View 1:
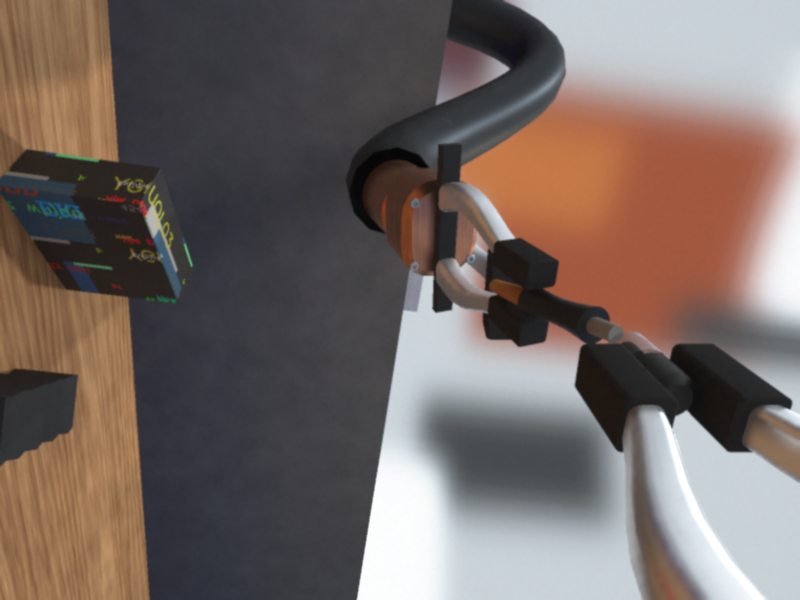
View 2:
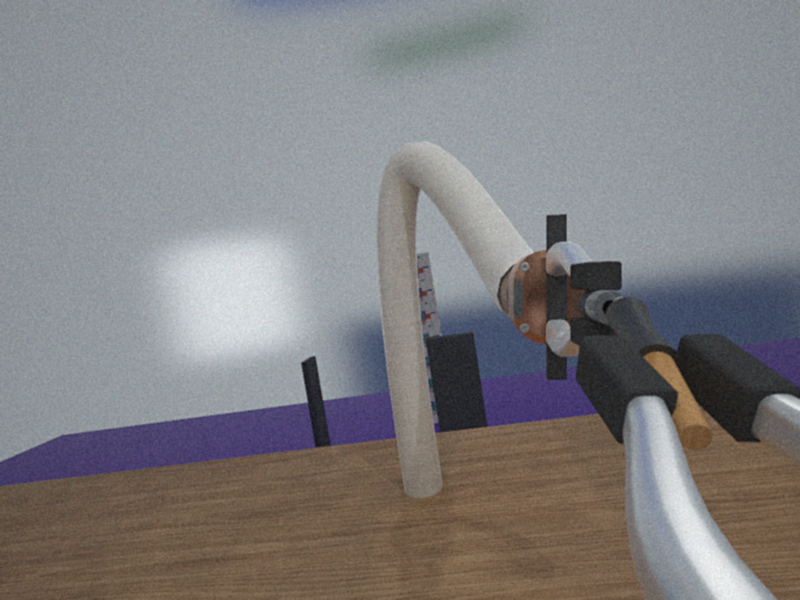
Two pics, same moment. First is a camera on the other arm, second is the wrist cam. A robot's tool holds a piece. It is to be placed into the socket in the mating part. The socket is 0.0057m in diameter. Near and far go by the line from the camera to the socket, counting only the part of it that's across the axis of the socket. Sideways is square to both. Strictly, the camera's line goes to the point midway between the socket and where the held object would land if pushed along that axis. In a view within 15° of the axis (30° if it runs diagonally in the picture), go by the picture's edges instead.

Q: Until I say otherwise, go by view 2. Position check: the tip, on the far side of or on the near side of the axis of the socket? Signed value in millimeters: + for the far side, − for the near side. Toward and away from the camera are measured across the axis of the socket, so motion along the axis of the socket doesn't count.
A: -0.3
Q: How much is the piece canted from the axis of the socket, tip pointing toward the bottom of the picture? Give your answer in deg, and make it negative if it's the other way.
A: -18.4
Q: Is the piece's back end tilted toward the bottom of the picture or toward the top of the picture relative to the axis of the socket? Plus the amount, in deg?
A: Down, 18.4°
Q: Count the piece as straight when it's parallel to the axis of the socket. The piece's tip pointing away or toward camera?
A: away
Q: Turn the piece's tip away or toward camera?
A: toward
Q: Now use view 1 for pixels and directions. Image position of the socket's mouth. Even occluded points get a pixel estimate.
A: (625, 351)
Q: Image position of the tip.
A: (615, 334)
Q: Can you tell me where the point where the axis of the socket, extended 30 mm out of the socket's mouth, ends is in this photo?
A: (585, 309)
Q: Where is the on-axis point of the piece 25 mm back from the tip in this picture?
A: (562, 312)
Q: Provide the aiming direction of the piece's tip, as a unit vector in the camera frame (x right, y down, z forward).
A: [0.30, 0.22, -0.93]
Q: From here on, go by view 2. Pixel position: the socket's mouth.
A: (610, 307)
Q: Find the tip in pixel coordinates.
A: (621, 304)
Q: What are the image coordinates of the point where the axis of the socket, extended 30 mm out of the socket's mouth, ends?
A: (644, 314)
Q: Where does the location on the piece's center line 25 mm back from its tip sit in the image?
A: (638, 335)
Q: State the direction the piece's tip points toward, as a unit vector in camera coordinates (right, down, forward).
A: [0.23, -0.34, 0.91]
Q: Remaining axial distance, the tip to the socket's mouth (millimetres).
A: 10.6 mm
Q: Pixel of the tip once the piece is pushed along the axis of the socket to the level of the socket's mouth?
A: (610, 302)
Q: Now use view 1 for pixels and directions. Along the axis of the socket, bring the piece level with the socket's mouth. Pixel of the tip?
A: (632, 351)
